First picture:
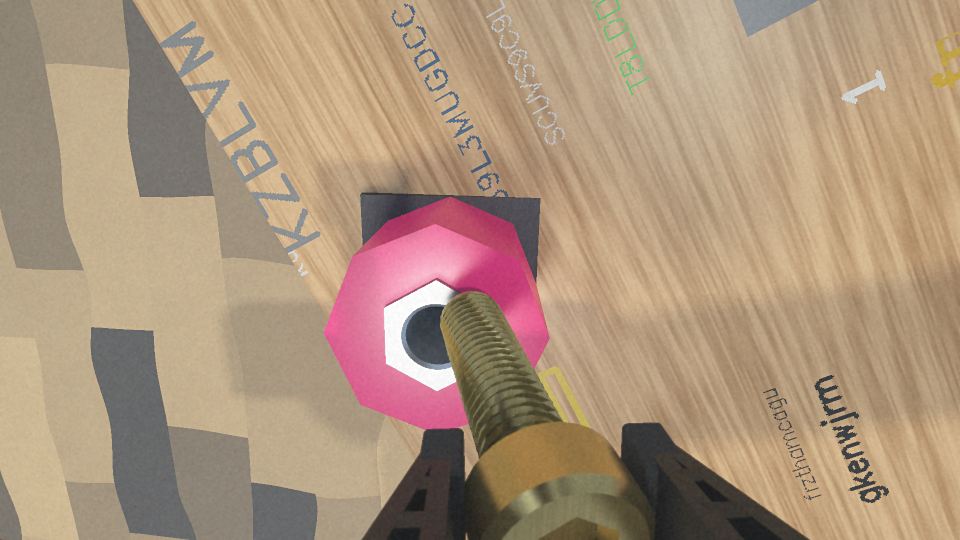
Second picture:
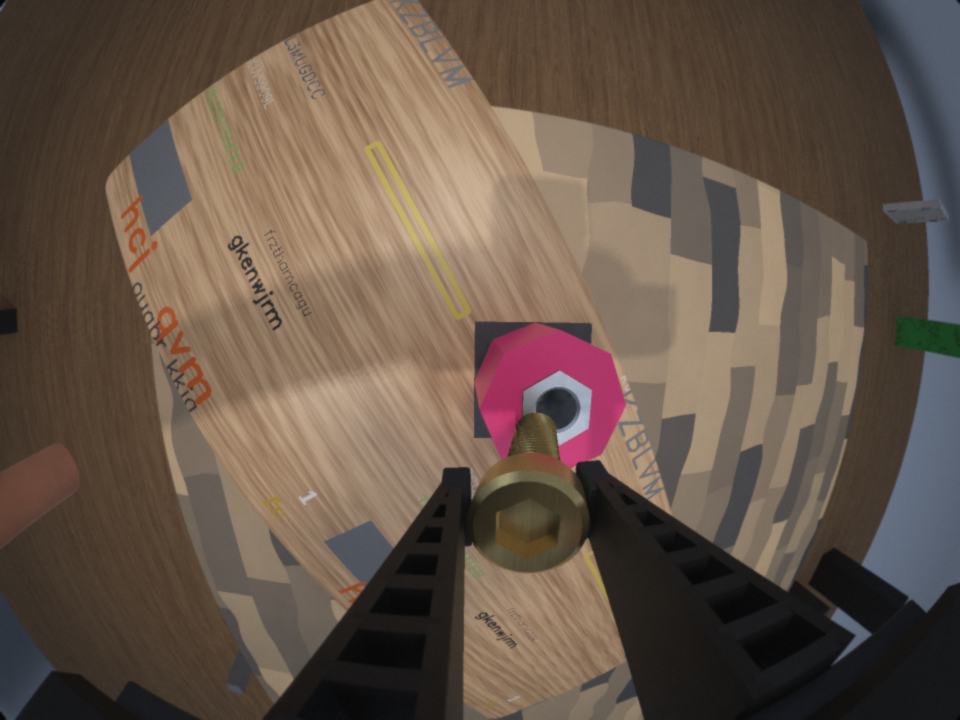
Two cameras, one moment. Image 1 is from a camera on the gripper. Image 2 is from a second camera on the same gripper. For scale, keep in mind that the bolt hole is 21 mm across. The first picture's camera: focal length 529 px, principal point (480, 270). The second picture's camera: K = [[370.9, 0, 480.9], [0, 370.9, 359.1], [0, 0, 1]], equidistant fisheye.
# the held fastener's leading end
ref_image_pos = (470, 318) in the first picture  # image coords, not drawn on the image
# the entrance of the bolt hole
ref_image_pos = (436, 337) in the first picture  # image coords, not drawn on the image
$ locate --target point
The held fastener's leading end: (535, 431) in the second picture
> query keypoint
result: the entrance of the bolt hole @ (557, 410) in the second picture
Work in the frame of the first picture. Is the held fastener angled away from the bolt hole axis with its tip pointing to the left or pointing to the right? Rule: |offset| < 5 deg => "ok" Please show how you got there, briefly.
Tip at (470, 318)
50 mm back along its center line: (509, 411)
If it were straight, that would be at (461, 400)
The difference has a component of 50.6 px to the right
At about 4.38 px/mm, that's 50.6 / 4.38 = 11.6 mm
Its rear end leans asin(11.6 / 50) = 13° that way, so its tip points to the left
Final answer: Left
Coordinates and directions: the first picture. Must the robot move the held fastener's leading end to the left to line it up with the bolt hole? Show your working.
Tip at (470, 318), bolt hole at (436, 337)
Gap along the axis ≈ 4.6 mm
Pushed straight in, it lands at (471, 313)
Its miss has a component of 29.2 px to the right
Scale that way ≈ 3.06 px/mm
Offset = 29.2 / 3.06 = 9.5 mm
Final answer: Yes
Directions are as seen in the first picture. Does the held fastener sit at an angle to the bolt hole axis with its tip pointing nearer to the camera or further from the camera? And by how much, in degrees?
2 deg nearer
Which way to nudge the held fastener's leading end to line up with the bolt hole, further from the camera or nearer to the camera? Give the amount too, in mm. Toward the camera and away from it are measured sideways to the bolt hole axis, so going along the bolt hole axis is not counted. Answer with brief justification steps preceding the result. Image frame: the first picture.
The first picture: tip at (470, 318), bolt hole at (436, 337)
The second picture: tip at (535, 431), bolt hole at (557, 410)
Let g be the gap along the axis, d the offset away from the first picture's camera, and s the offset to the right in the first picture
s ≈ 9.6 mm
In the first picture it looks -8.4 mm out along the axis: 0.41 g + 0.91 d - 0.06 s = -8.4
In the second picture it looks 0.8 mm out along the axis: 0.39 g - 0.56 d - 0.73 s = 0.8
Solving: g = 4.7 mm, d = -10.7 mm
Final answer: 10.7 mm further
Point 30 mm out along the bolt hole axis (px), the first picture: (425, 381)
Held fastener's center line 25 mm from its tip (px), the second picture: (534, 448)
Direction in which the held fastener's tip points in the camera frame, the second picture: [0.16, -0.08, 0.98]
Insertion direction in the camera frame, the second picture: [-0.06, -0.16, 0.99]
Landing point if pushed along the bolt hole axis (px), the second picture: (533, 428)
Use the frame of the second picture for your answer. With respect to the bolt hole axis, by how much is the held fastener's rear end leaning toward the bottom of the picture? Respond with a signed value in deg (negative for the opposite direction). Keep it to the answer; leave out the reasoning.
-4
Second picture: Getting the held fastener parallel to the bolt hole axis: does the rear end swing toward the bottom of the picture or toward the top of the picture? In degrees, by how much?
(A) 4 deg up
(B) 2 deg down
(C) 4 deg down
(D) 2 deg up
C
